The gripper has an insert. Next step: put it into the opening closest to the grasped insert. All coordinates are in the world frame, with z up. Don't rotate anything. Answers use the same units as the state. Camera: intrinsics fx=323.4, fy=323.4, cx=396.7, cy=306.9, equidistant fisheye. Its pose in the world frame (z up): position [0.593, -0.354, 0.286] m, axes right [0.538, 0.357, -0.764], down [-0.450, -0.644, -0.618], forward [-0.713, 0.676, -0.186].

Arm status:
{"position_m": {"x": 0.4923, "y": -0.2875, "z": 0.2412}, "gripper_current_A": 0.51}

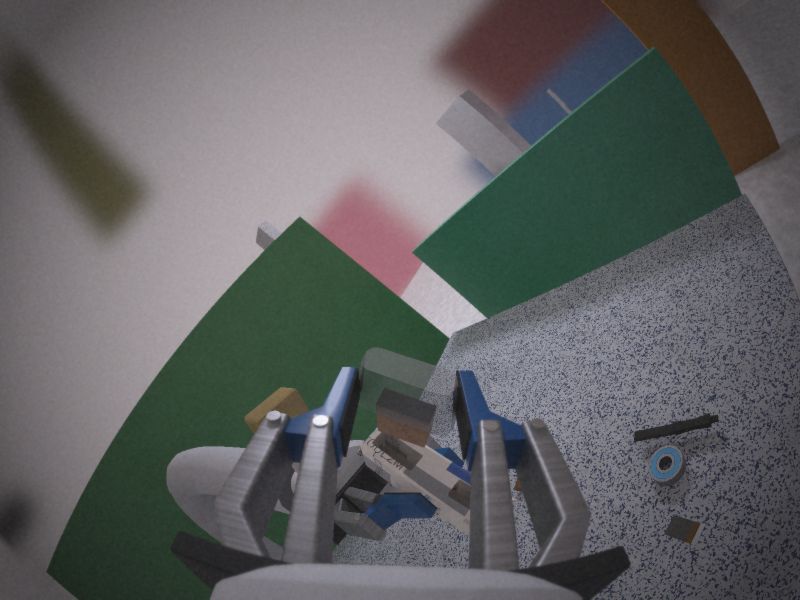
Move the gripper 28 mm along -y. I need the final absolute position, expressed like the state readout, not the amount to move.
{"x": 0.4923, "y": -0.3155, "z": 0.2412}
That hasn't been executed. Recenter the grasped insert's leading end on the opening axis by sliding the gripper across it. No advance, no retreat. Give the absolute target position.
{"x": 0.4913, "y": -0.2927, "z": 0.2426}
